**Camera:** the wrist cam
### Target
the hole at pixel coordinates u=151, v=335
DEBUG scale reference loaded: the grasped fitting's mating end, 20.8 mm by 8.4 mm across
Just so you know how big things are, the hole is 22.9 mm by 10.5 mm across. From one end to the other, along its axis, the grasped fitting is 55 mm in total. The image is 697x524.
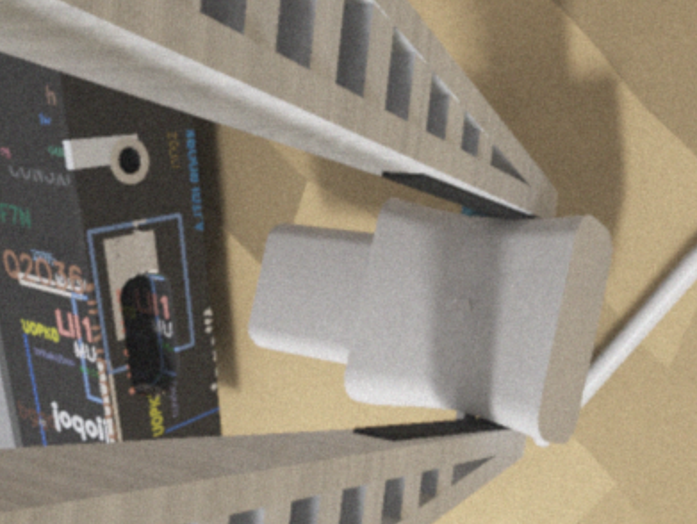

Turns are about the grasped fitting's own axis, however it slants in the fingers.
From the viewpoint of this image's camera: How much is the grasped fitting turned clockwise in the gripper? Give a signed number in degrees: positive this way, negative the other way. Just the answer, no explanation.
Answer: 8
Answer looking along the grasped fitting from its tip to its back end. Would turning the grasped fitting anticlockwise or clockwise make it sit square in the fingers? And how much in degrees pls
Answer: 8° clockwise
